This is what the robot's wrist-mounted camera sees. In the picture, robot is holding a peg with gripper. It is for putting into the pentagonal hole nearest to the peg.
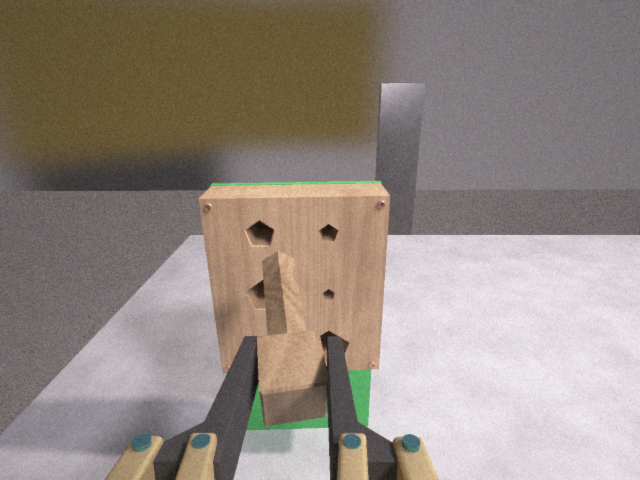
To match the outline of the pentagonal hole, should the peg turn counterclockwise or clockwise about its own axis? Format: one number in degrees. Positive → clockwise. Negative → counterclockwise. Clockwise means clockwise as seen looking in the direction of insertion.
-1
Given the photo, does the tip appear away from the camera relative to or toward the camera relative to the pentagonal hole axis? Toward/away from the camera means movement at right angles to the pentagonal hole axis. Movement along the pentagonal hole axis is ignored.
Toward
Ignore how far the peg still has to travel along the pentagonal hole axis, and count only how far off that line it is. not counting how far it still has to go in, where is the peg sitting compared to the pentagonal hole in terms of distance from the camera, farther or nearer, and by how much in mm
nearer, 5 mm
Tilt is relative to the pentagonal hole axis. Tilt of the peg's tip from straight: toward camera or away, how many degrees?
Toward, 13°
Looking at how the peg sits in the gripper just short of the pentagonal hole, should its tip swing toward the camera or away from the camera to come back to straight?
Its tip should swing 13° away from the camera.
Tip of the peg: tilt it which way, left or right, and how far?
12° to the right
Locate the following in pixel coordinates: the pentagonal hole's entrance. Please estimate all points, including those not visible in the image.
(260, 234)
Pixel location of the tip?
(278, 263)
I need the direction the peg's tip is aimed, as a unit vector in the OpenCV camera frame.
[-0.17, -0.61, 0.78]
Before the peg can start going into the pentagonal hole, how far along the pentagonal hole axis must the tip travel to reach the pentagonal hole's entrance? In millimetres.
45 mm
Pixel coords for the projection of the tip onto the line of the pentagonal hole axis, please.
(249, 264)
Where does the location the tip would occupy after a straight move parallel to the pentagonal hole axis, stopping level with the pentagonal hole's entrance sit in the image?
(283, 233)
